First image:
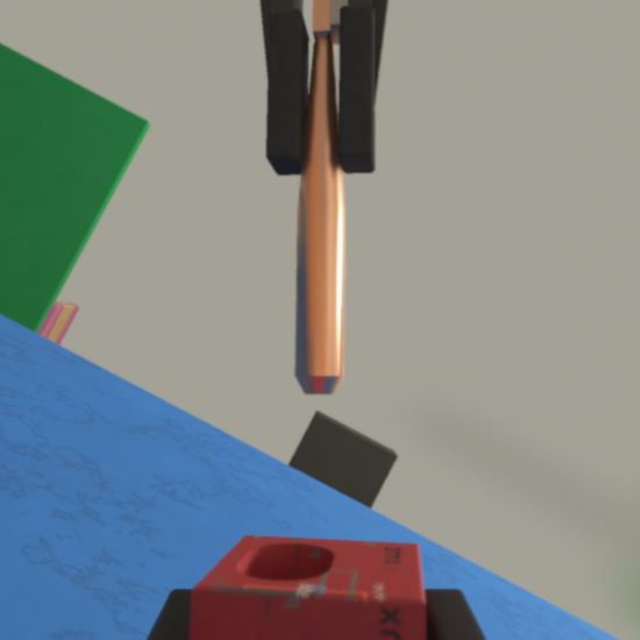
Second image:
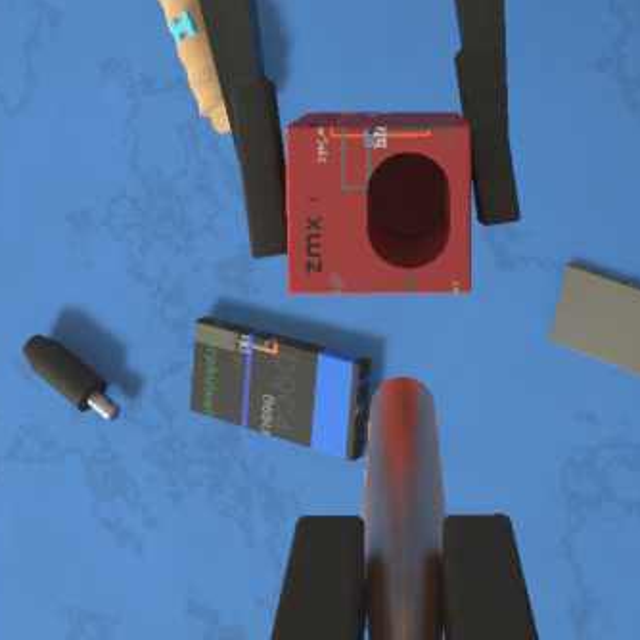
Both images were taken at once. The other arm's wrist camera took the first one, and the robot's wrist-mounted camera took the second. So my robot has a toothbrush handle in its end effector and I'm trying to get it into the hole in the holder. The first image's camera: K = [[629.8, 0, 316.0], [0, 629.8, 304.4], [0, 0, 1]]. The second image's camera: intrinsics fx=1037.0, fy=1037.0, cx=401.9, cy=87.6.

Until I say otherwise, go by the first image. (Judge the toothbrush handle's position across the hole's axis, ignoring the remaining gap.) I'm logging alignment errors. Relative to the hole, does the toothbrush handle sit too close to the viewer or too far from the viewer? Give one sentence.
It sits too far from the viewer.
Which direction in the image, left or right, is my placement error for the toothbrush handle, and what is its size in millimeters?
Right, 5.6 mm
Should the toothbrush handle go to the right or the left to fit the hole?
It should go to the left.
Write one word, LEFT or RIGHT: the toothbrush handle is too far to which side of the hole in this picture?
RIGHT
